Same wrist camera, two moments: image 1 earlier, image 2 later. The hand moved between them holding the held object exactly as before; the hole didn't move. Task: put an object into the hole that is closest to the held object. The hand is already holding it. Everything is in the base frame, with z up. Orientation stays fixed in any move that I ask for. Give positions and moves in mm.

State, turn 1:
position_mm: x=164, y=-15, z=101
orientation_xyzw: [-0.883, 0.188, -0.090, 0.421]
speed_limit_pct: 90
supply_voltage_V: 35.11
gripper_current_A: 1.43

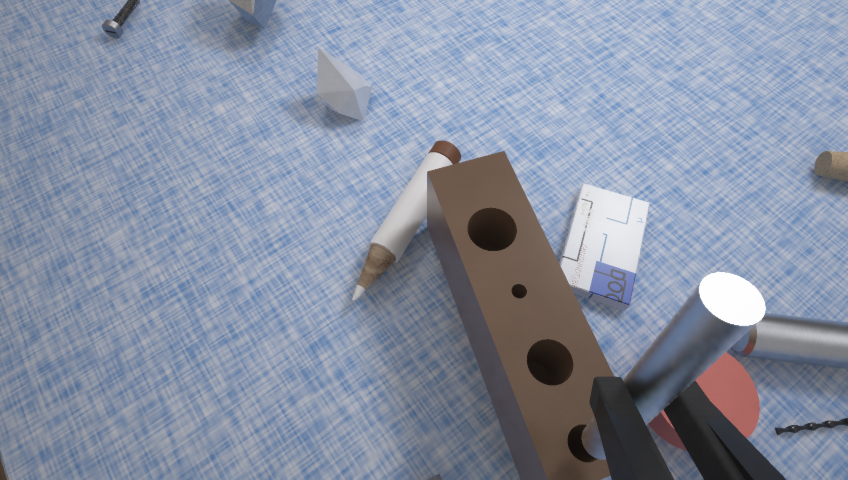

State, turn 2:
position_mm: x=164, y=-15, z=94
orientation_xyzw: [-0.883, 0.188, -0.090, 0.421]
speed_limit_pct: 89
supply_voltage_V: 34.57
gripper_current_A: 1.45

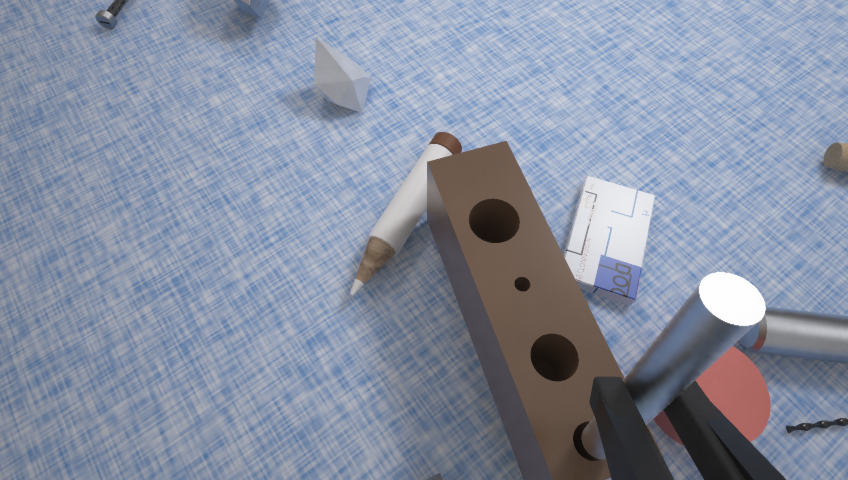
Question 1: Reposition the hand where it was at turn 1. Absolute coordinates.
x=164, y=-15, z=101
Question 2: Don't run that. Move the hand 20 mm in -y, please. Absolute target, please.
x=164, y=-35, z=94
